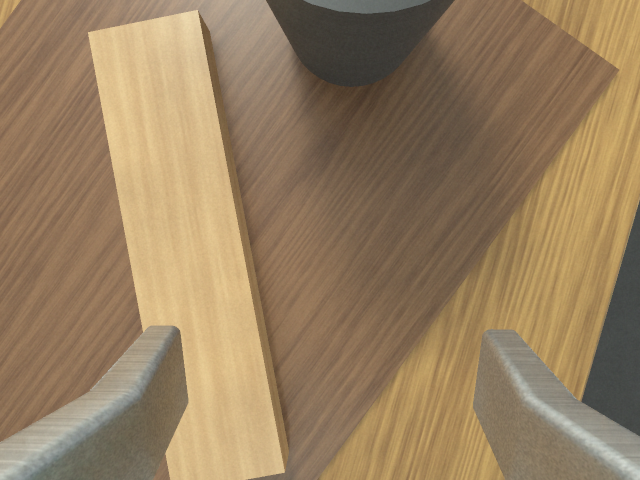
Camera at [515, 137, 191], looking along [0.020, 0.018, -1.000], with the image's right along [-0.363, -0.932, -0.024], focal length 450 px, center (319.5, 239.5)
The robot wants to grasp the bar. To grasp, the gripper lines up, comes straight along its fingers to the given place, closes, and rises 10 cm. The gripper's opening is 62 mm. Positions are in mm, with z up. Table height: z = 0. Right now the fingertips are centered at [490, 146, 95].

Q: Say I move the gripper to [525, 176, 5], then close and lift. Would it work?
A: No.

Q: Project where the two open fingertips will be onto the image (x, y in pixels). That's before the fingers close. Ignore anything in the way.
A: [158, 256] and [306, 257]

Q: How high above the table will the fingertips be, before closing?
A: 5 mm
